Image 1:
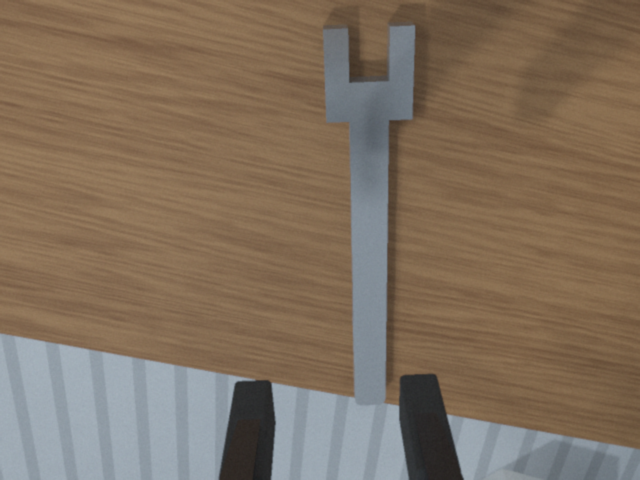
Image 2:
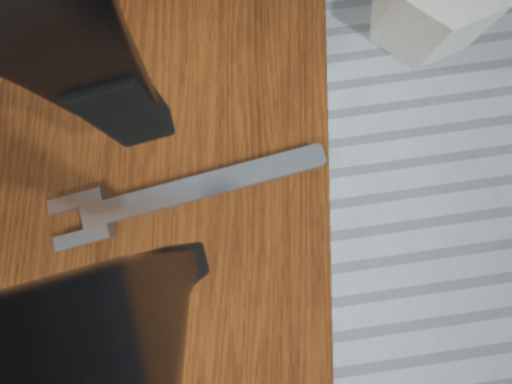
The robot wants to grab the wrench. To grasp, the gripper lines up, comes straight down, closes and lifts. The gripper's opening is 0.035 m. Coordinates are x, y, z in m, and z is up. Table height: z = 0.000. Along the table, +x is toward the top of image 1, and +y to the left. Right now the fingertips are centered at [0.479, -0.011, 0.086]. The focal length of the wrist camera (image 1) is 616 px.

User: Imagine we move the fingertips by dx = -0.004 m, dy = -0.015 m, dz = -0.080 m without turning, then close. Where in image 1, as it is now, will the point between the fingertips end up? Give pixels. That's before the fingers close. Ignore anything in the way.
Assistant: [367, 265]

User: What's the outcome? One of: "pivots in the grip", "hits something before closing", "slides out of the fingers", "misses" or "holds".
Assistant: holds
